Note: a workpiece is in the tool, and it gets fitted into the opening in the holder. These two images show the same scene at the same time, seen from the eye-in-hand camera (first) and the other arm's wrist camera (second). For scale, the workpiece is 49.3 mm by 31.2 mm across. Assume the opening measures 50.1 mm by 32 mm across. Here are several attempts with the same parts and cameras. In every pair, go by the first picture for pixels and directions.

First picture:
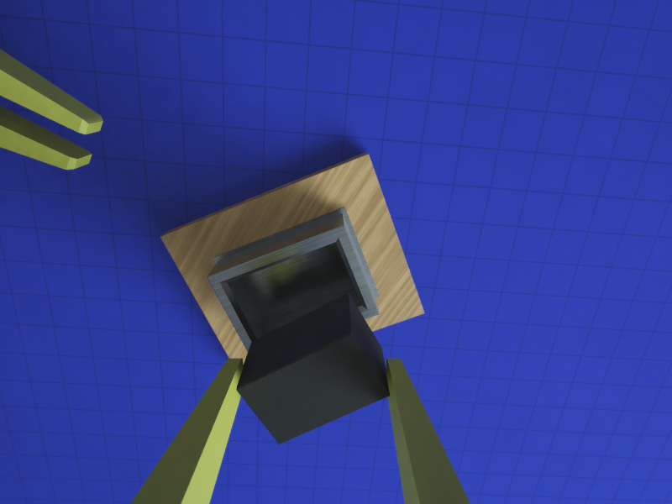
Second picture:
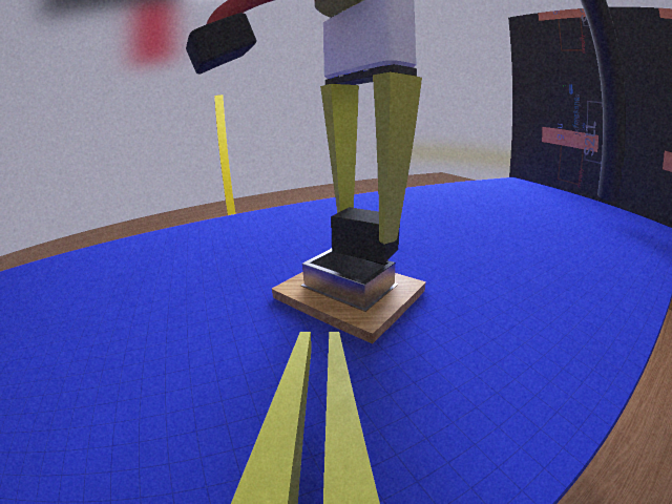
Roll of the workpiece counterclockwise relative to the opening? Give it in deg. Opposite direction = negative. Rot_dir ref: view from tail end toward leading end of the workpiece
+8

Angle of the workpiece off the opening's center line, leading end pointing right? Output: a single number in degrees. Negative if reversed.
+1

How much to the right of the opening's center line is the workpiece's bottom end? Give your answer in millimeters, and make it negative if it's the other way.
+11

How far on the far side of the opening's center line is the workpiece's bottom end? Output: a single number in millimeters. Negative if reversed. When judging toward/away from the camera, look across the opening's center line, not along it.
+22
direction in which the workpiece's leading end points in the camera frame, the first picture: [0.00, -0.35, 0.94]

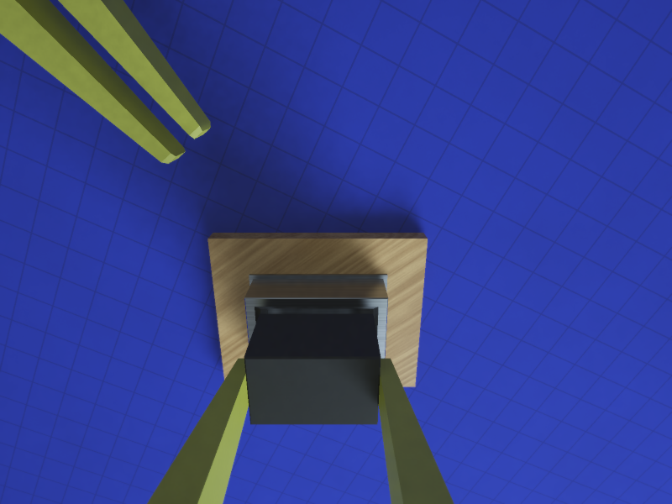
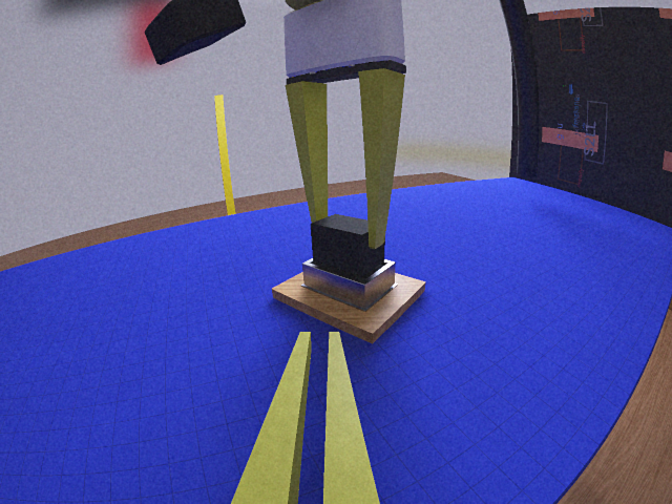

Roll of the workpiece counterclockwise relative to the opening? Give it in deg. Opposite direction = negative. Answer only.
0

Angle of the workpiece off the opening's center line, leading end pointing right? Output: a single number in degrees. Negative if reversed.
0

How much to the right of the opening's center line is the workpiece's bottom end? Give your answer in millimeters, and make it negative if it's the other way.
0

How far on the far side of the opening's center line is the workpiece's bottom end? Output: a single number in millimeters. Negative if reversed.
0
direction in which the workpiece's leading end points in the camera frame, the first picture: [0.00, -0.35, 0.94]

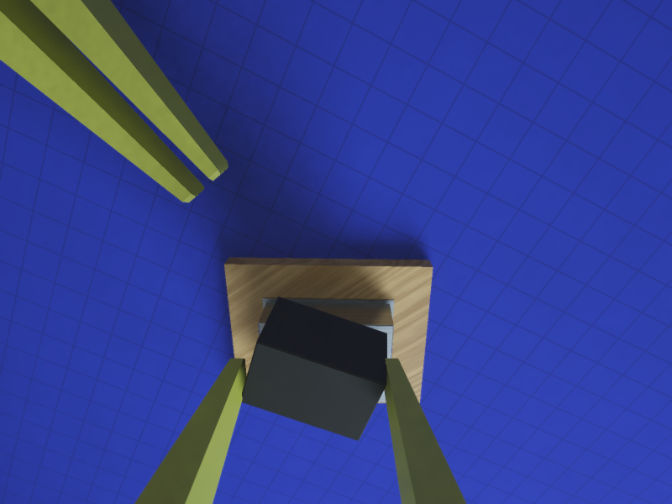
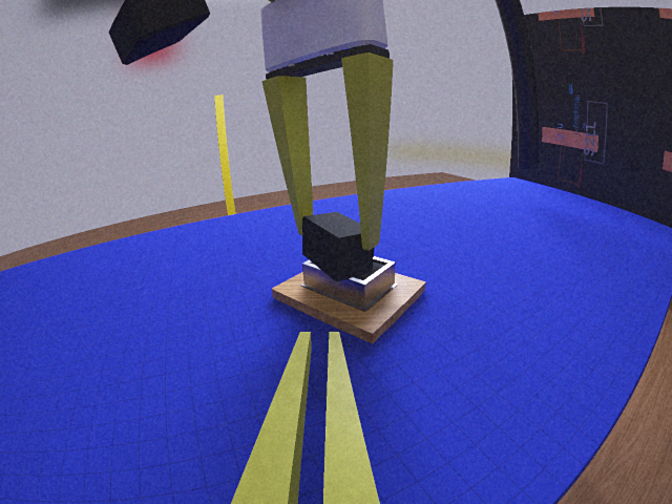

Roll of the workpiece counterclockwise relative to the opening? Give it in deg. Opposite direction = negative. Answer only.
-18

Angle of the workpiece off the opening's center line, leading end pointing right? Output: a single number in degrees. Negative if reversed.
+4

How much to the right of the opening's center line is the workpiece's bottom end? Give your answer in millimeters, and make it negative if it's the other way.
-3

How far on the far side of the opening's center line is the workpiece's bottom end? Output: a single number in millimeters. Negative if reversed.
-17
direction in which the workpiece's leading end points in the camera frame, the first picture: [0.12, -0.41, 0.91]

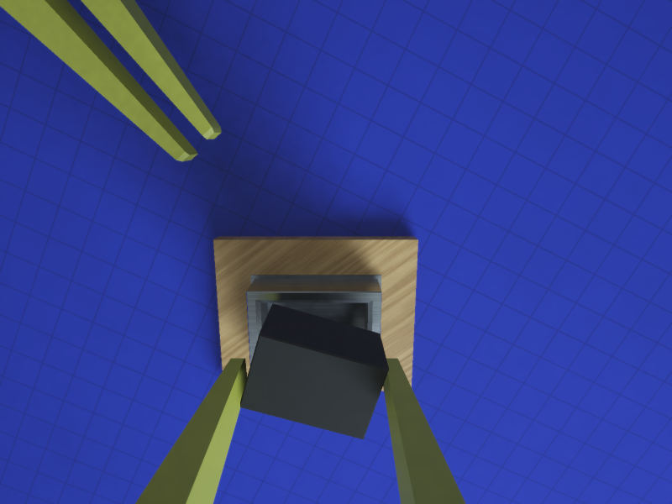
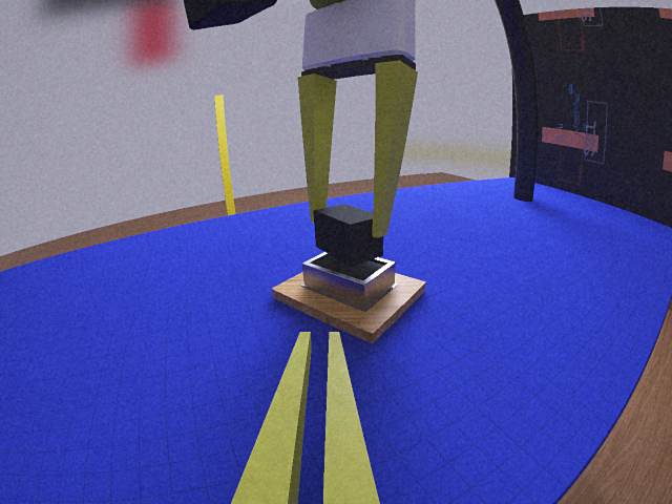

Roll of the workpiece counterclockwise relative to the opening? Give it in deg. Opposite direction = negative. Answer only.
-17

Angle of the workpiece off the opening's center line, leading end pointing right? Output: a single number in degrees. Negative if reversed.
0

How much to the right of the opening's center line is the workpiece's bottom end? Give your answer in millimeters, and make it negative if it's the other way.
+2

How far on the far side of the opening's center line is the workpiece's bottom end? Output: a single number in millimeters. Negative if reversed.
+2
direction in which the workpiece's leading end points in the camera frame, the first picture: [0.00, -0.22, 0.97]

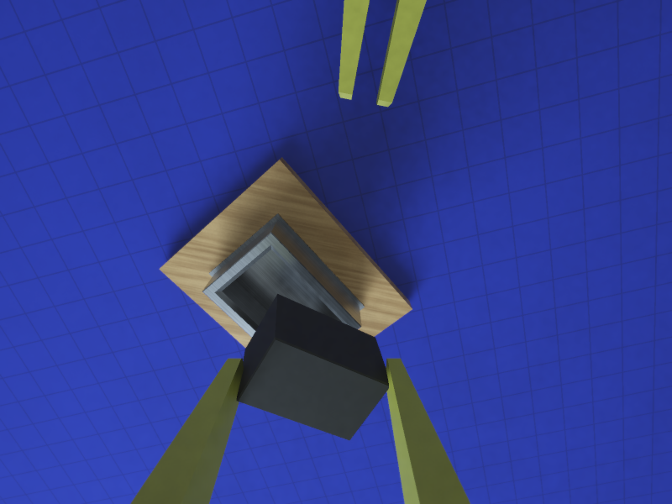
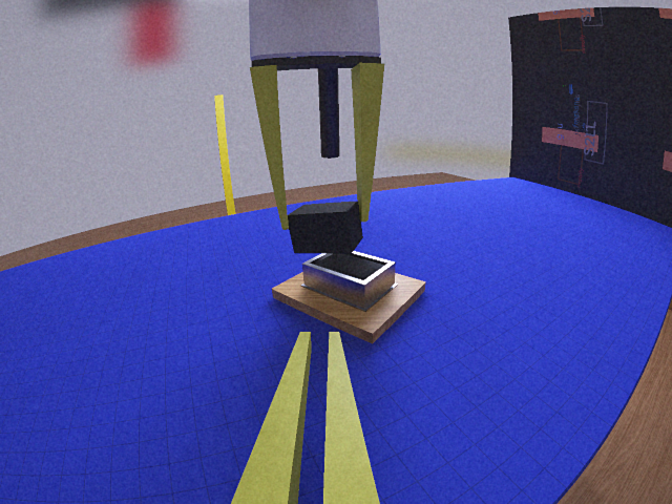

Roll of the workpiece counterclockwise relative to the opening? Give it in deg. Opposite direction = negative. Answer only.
+19

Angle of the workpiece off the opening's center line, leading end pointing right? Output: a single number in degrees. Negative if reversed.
-6

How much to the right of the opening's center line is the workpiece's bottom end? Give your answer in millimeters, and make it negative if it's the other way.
+15

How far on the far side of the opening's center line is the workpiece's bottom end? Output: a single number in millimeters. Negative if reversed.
+7
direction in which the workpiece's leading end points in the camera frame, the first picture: [-0.10, -0.39, 0.92]

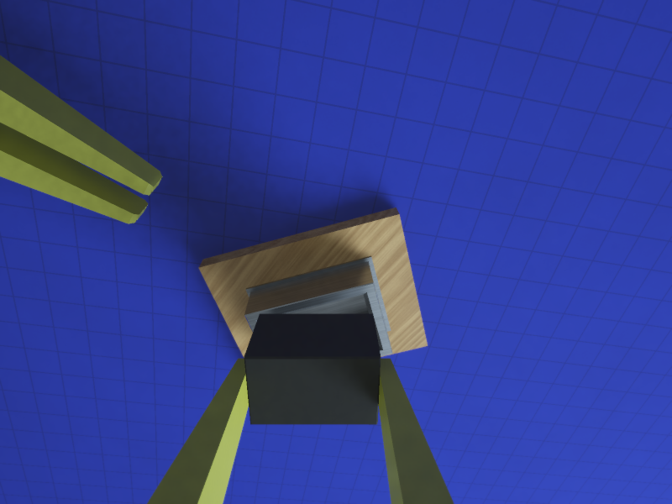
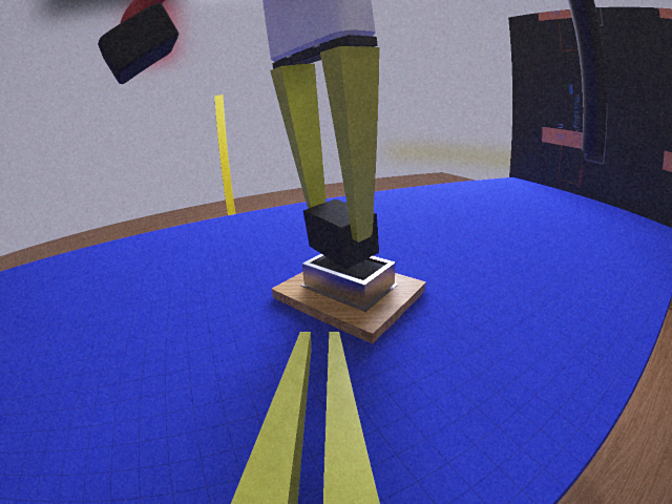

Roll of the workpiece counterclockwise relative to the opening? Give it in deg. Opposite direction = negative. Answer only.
-15

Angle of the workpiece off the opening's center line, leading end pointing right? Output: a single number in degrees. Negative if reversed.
+2

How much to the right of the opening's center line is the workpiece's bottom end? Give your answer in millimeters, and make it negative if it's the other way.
-2

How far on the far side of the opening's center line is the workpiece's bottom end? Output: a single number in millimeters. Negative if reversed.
-7
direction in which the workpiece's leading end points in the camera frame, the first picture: [0.00, -0.35, 0.94]
